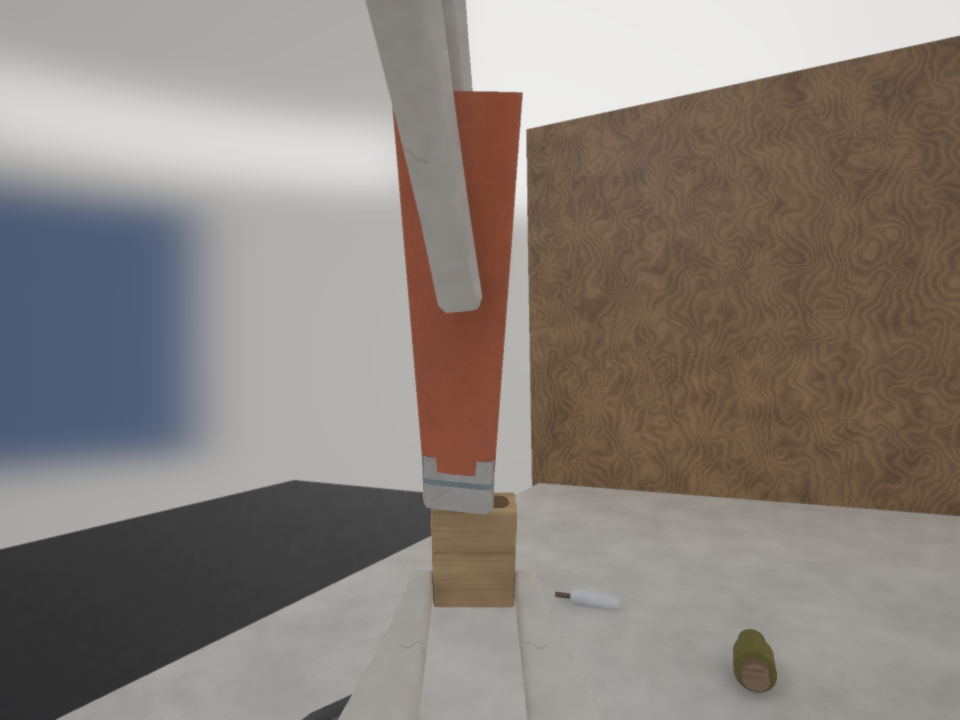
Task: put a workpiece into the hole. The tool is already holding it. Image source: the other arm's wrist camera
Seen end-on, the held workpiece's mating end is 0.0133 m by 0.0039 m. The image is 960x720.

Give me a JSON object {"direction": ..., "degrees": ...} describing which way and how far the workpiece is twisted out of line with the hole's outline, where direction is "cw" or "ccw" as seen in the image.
{"direction": "cw", "degrees": 10.2}
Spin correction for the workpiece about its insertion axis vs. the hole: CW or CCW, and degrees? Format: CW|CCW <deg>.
CCW 10.2
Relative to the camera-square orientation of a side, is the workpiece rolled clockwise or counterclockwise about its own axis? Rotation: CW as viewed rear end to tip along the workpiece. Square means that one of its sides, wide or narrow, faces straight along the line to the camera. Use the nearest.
Clockwise
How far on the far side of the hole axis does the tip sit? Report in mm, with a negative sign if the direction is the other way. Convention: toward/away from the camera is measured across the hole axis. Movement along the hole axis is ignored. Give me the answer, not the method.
-4.6
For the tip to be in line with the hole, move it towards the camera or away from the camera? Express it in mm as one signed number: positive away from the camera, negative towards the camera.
4.6
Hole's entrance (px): (474, 501)
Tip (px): (458, 505)
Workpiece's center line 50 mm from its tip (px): (456, 239)
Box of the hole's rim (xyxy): [439, 495, 508, 508]
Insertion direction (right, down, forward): [-0.01, 0.93, 0.36]
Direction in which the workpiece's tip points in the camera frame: [-0.01, 0.93, 0.36]
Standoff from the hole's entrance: 2.4 mm
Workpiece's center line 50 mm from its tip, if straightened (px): (456, 239)
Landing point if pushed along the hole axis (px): (458, 516)
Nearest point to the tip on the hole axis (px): (474, 491)
